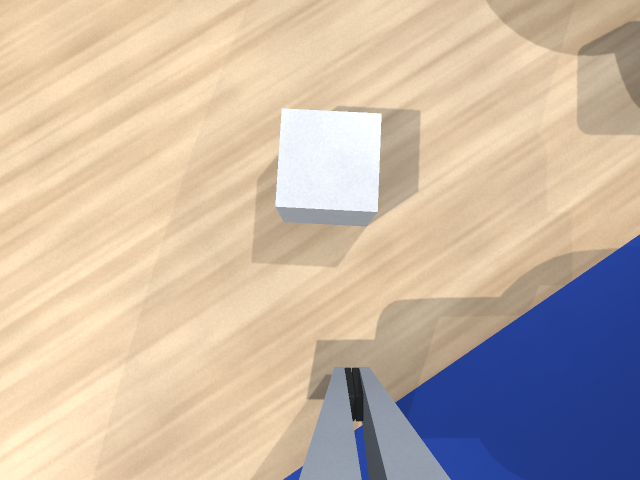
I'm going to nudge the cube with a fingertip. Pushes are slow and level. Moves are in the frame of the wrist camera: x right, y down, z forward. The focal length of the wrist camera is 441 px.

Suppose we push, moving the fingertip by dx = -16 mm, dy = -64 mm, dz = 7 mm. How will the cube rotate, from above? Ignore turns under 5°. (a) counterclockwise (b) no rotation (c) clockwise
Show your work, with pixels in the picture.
The push goes from [351, 379] to [303, 187].
In the picture, it goes mostly up.
The center of mass is at [328, 172]. Projected to the push's height, it's at [327, 180].
The push's line passes left of the center of mass.
Pushing up, left of the center of mass, turns it clockwise.
Answer: c

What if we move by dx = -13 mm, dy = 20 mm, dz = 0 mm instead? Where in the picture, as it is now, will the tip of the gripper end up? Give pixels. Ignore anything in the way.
[311, 439]

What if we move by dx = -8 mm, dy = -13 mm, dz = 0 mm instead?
[328, 339]
